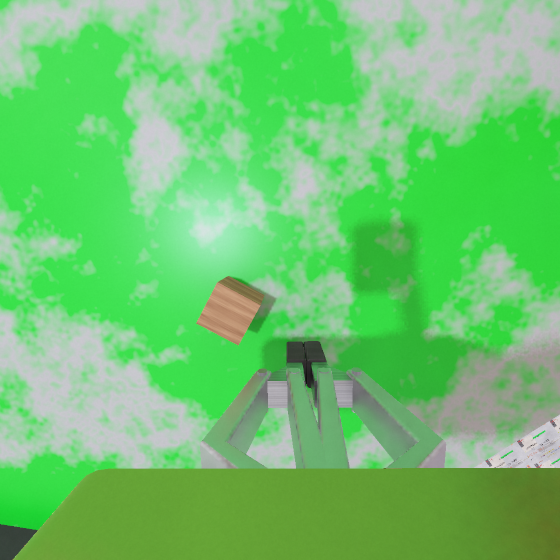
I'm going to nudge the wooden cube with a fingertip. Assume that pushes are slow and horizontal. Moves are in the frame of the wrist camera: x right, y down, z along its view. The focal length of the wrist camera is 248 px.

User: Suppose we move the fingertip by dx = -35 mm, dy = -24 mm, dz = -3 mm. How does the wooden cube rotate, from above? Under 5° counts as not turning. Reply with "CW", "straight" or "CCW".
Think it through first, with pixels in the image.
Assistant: The push goes from (303, 353) to (248, 316).
In the image, it goes mostly left.
The center of mass is at (233, 308).
The push's line passes through the center of mass.
Pushing left, through the center of mass, slides it with almost no turn.
Answer: straight

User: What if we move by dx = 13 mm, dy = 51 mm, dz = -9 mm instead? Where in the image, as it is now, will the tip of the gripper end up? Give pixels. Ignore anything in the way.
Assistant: (326, 444)
